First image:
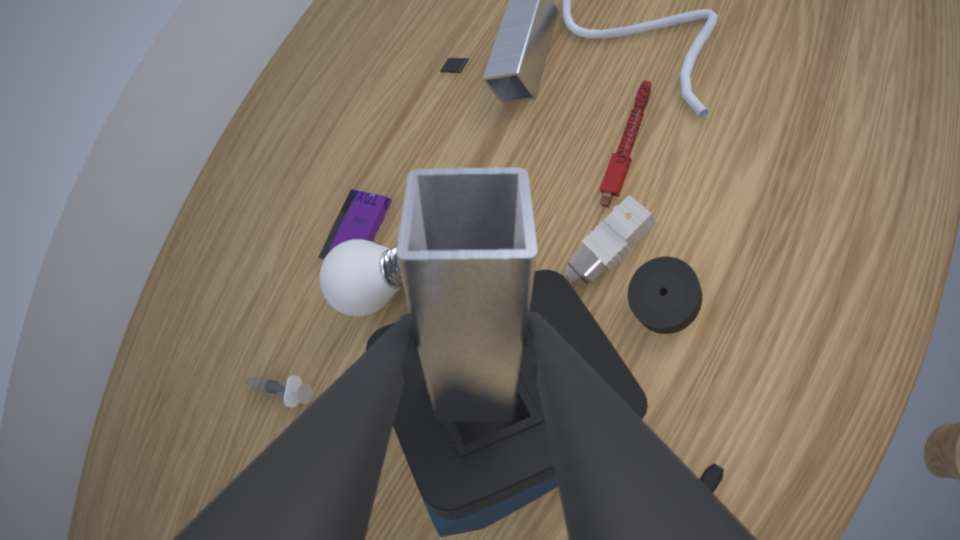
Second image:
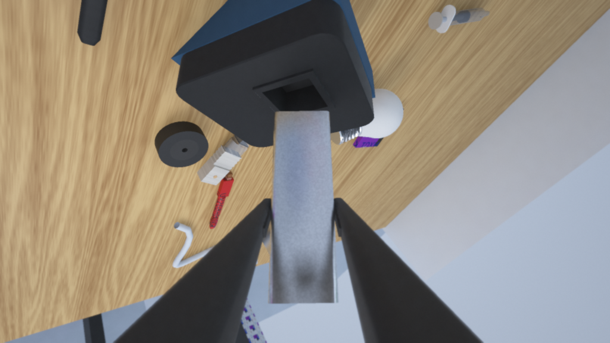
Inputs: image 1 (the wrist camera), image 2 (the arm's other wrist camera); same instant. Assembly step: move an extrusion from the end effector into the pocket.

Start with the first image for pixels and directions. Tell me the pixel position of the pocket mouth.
(483, 400)
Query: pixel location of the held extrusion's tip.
(474, 385)
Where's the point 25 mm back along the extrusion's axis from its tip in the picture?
(472, 354)
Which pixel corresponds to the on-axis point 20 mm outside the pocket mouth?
(483, 379)
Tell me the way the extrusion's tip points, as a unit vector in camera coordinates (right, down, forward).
[0.02, 0.64, 0.77]
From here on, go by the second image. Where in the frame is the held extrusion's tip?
(302, 125)
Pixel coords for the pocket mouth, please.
(296, 99)
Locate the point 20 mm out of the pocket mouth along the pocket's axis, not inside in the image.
(296, 128)
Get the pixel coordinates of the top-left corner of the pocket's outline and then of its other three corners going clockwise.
(261, 92), (309, 78), (328, 106), (286, 117)
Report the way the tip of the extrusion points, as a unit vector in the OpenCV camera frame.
[-0.01, -0.94, 0.35]
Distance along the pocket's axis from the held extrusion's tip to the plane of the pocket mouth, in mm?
19 mm
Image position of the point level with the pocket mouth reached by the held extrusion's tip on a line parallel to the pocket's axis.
(302, 98)
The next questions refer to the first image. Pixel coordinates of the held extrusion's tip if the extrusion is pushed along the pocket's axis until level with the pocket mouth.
(474, 404)
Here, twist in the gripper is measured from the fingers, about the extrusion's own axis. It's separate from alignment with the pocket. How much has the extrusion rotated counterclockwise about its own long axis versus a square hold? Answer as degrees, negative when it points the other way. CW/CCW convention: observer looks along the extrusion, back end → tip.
0
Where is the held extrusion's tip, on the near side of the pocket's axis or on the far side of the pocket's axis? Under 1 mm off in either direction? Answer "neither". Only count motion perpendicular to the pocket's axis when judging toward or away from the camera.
Near side
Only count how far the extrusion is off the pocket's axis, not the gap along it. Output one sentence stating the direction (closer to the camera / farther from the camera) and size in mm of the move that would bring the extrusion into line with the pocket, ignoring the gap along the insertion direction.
Move it 2 mm farther from the camera.
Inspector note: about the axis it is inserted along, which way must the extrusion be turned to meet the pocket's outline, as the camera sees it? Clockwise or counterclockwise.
counterclockwise
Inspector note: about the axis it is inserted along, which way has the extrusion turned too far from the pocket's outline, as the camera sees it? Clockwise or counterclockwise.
clockwise
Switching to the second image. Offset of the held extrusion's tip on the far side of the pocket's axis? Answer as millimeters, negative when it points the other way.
-2
